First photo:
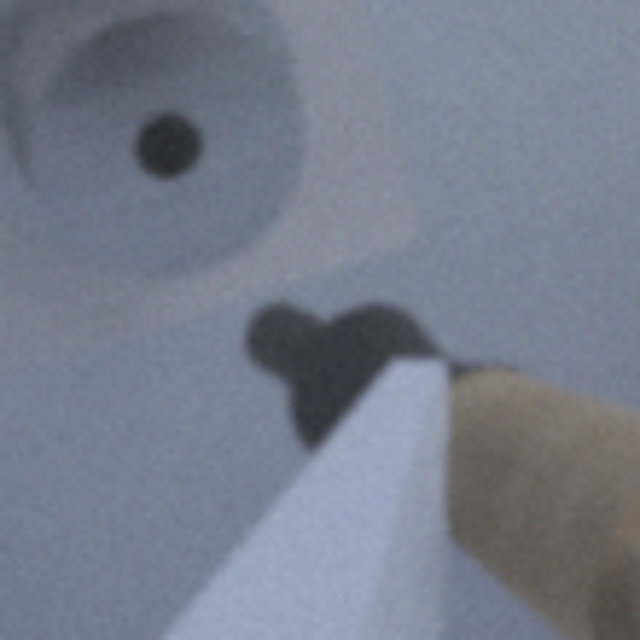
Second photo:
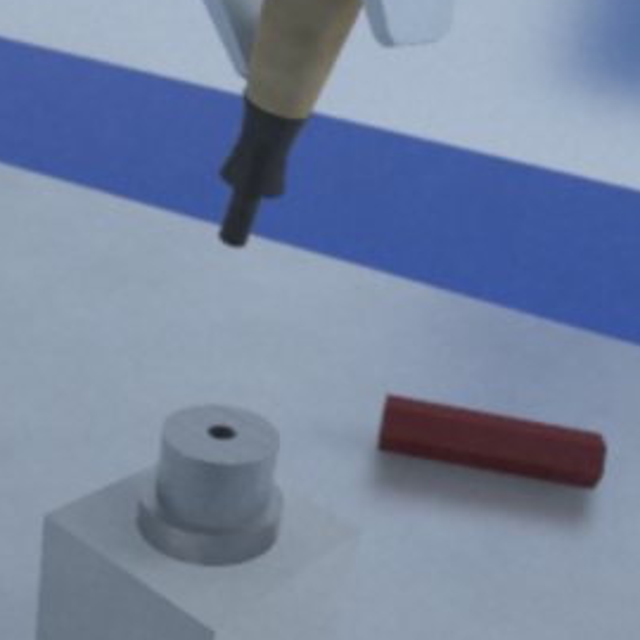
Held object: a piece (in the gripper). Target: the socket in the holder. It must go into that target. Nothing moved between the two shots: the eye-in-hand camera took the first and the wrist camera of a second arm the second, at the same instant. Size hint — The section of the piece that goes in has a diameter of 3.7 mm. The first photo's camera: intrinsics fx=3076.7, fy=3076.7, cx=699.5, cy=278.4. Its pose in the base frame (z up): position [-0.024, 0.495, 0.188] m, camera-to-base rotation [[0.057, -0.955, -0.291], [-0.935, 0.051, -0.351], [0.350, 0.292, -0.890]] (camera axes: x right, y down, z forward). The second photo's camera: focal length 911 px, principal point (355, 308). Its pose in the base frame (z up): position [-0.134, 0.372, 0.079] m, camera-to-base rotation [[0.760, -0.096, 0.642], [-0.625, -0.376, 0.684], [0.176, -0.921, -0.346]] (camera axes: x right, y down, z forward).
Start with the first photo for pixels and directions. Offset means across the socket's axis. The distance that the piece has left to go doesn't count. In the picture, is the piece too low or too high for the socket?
It's too low in the picture.
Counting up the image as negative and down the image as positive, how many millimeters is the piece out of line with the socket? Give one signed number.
+2.4 mm
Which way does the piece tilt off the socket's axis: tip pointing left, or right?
Left
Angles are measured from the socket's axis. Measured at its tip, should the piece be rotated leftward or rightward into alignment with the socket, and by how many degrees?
Rightward, 16°
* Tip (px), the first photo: (275, 335)
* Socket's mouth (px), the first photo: (169, 146)
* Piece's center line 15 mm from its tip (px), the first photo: (435, 426)
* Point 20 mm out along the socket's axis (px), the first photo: (245, 245)
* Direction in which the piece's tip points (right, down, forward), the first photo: [-0.59, -0.26, 0.76]
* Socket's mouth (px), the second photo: (221, 432)
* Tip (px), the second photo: (232, 239)
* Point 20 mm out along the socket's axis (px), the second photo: (241, 295)
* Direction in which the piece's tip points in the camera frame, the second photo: [-0.34, 0.78, 0.52]
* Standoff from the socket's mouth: 27.6 mm
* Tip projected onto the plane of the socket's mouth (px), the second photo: (205, 435)
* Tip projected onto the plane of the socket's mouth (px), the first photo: (166, 187)
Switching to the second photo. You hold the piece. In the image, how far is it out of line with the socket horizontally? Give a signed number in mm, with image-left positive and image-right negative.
+2.1 mm
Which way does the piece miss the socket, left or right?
left
